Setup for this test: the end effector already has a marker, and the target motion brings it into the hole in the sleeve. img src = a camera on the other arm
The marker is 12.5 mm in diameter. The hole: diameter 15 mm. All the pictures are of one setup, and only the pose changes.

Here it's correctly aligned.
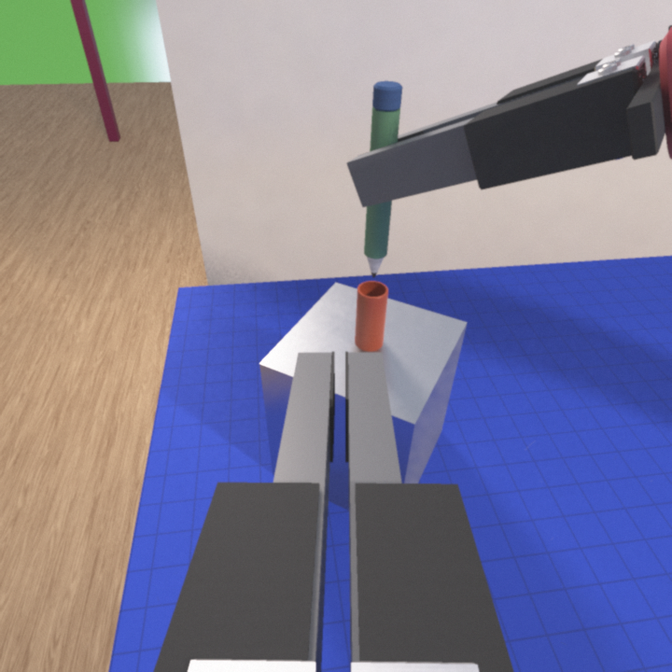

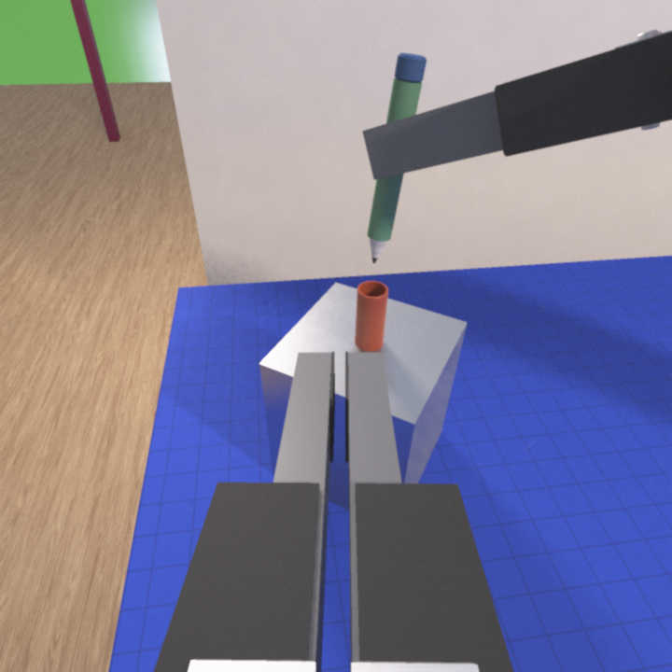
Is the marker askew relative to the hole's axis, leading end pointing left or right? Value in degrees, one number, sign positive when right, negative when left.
-6

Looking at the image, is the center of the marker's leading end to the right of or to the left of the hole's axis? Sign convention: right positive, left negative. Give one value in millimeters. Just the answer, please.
0

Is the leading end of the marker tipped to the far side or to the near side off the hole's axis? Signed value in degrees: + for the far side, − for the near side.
-5

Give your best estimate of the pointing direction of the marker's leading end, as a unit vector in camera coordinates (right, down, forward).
[-0.12, 0.81, 0.57]

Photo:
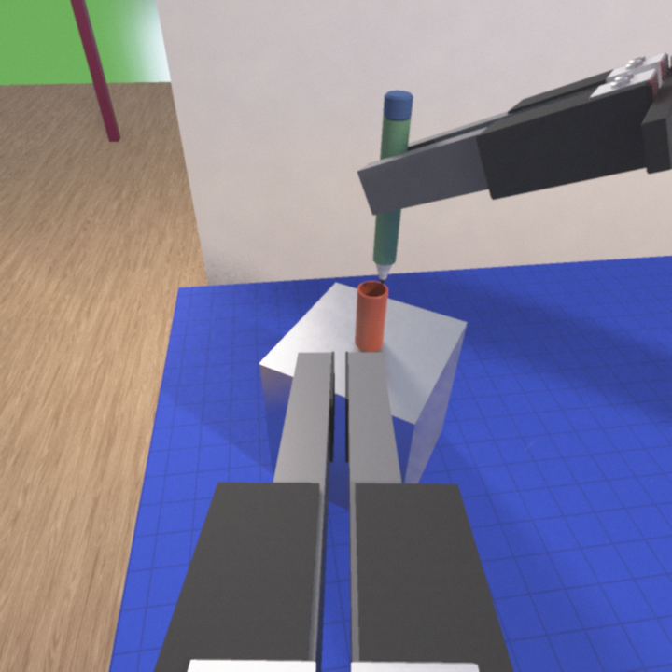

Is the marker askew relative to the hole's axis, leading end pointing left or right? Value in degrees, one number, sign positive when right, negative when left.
0

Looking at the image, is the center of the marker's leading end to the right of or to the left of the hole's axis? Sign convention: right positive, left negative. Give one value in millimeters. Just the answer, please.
5

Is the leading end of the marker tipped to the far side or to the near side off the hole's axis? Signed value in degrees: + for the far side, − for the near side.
0

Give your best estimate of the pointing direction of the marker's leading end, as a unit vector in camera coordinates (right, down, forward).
[-0.01, 0.77, 0.64]
